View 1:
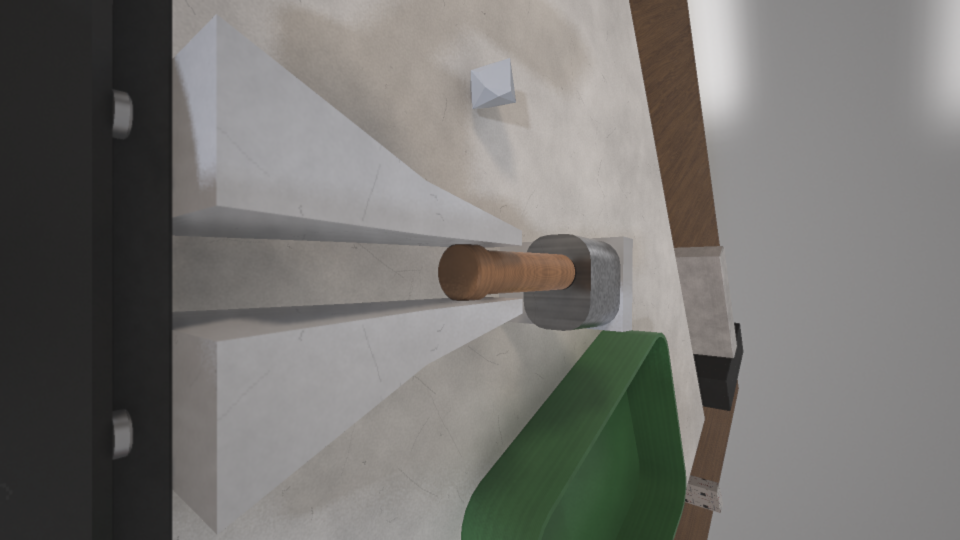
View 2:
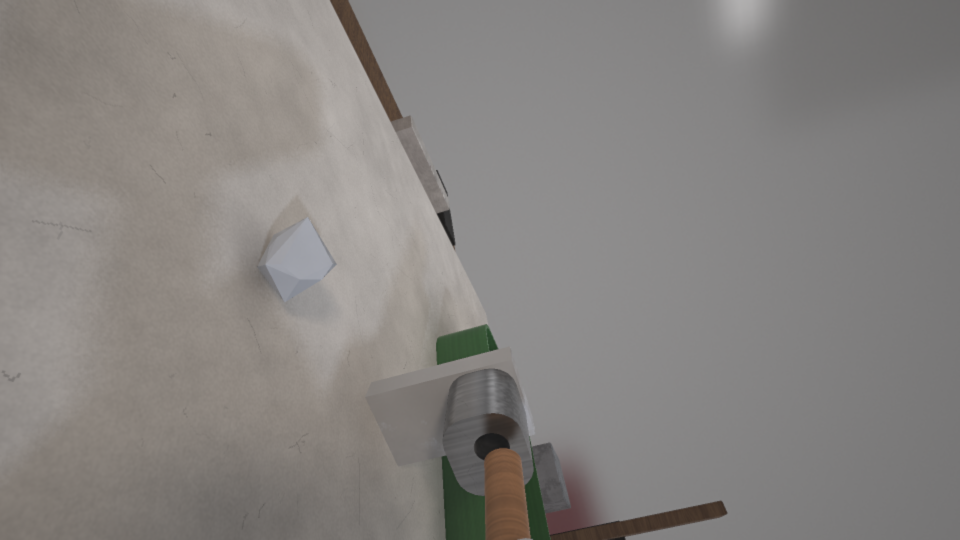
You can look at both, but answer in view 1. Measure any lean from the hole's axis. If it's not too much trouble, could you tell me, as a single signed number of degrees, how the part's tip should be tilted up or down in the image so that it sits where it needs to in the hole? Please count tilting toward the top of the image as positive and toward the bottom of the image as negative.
-2°
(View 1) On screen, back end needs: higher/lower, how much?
Higher, 2°
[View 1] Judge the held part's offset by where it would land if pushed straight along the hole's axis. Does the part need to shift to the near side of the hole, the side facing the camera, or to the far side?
far
